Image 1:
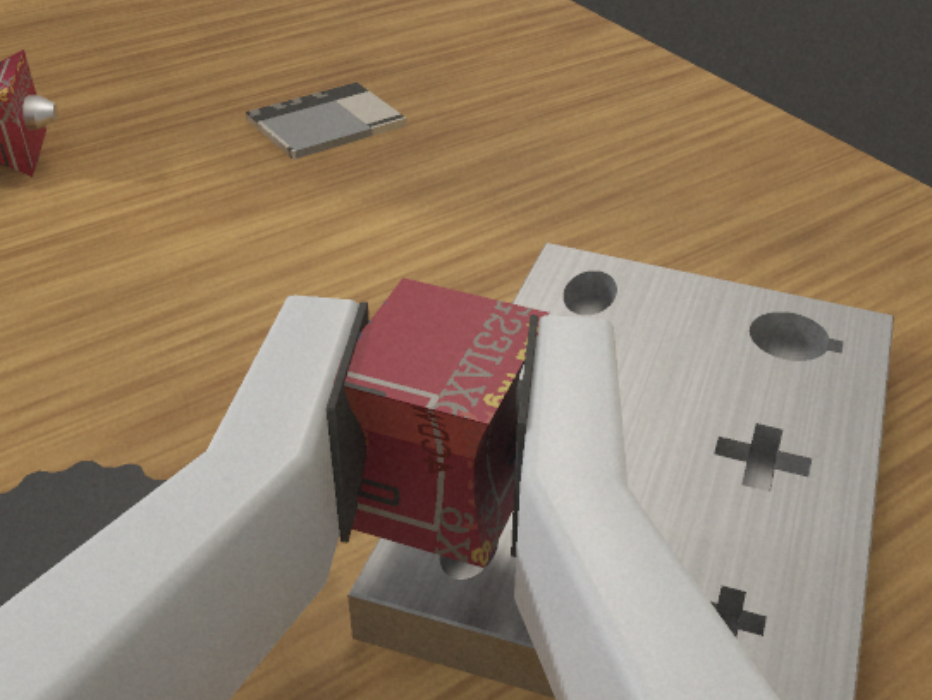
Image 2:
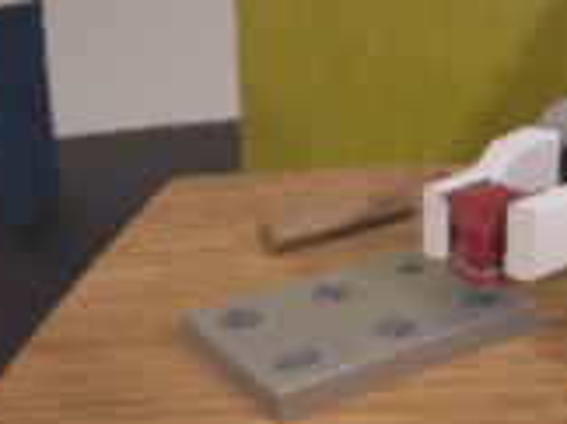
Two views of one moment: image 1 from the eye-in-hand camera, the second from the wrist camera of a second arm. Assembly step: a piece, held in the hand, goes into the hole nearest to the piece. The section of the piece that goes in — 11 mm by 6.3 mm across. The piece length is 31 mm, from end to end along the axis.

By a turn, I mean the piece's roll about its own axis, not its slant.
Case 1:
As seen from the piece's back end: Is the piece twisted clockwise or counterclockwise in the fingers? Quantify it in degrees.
15° clockwise
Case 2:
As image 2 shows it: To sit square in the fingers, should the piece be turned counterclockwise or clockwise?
Counterclockwise
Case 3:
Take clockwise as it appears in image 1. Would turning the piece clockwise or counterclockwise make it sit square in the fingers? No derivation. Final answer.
Counterclockwise
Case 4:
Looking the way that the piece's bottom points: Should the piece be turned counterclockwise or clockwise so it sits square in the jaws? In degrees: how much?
15° counterclockwise
